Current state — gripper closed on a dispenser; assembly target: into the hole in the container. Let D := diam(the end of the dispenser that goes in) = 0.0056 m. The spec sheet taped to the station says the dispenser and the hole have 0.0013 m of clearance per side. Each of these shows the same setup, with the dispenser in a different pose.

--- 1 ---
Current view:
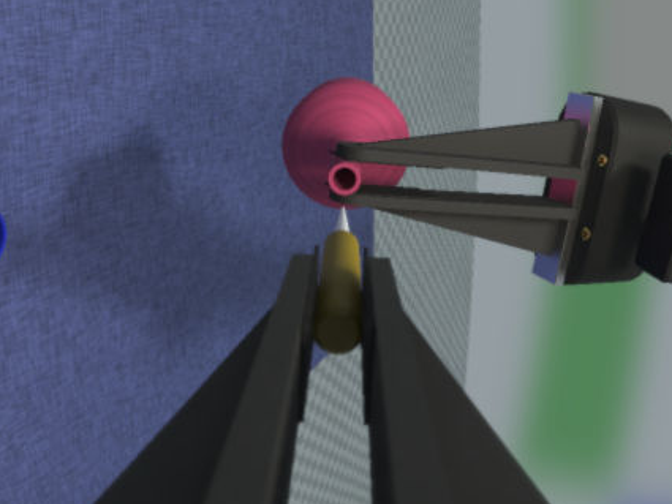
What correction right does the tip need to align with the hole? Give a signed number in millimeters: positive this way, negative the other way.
0.6

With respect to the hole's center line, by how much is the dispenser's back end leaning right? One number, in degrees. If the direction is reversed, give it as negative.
0
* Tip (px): (342, 208)
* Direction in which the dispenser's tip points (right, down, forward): [0.01, -0.14, 0.99]

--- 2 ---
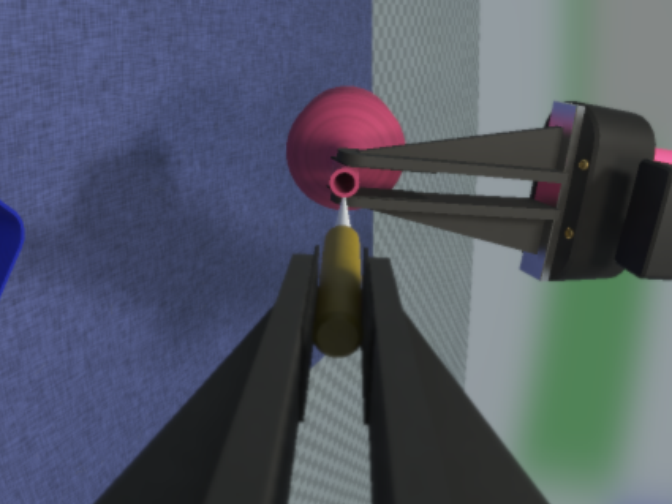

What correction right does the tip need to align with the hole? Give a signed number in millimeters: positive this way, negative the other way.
0.0

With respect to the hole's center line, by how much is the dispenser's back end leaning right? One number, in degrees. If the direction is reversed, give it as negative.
0
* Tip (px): (343, 198)
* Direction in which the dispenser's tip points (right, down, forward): [0.01, -0.18, 0.98]

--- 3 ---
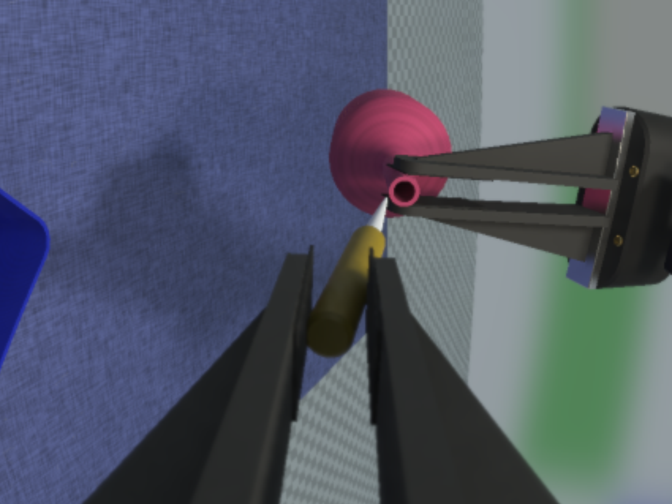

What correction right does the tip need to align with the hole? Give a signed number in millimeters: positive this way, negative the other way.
7.9

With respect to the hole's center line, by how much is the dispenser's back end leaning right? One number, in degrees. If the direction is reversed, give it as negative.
-8
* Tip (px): (386, 199)
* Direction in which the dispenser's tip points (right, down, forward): [0.15, -0.17, 0.97]

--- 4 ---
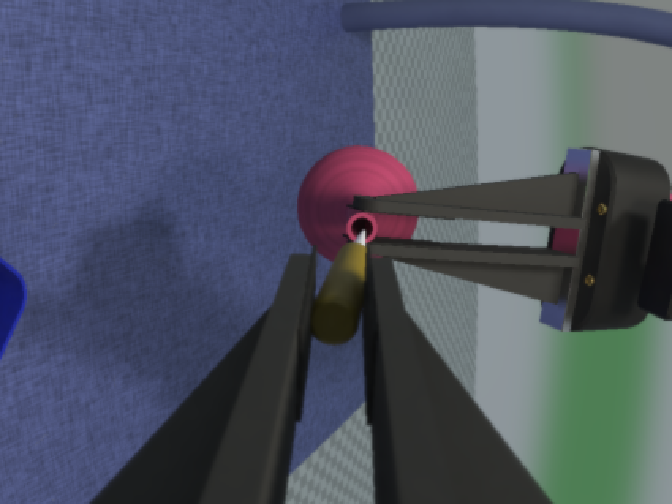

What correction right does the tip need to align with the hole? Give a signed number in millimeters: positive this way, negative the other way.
-0.1

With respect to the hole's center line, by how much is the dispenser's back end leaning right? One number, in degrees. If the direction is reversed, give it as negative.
-4
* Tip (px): (363, 231)
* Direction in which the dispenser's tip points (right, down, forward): [0.08, -0.05, 1.00]

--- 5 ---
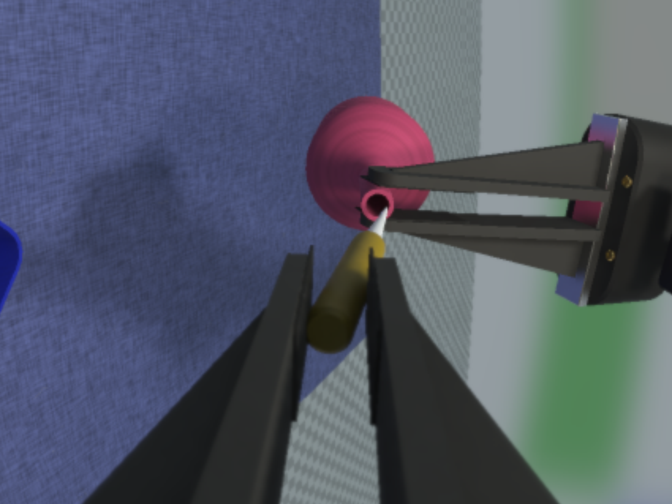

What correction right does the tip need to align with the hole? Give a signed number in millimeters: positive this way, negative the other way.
-2.7

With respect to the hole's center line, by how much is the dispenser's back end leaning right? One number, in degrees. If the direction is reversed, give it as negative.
-8
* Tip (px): (386, 209)
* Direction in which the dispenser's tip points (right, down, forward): [0.15, -0.14, 0.98]
